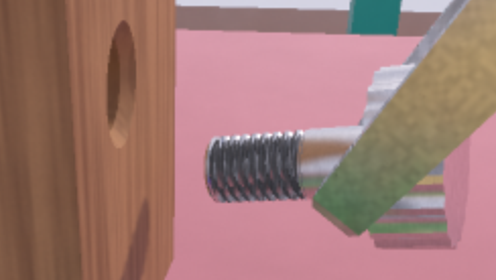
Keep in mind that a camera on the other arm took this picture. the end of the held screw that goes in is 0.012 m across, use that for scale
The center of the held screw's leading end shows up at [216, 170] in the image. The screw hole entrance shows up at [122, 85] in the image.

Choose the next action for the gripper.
Swing the held screw's rear end 7° toward the bottom of the picture and 16° to the far side, pivoting on its tip. Move the held screw 11.9 mm toward the top of the picture and 29.5 mm to the near side. Then guide it straight in.

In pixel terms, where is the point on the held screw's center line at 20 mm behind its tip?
[326, 163]

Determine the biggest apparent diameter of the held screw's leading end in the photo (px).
66

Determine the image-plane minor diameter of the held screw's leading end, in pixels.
25

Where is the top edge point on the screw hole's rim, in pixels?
[124, 36]

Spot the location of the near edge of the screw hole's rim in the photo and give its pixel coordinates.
[110, 82]

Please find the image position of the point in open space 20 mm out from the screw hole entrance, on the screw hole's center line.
[261, 93]

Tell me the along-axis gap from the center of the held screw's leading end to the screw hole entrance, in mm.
10.7

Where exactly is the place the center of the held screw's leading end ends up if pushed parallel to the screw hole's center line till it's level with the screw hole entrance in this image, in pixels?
[157, 165]

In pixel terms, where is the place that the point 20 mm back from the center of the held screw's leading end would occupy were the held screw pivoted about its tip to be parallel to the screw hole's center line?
[330, 178]
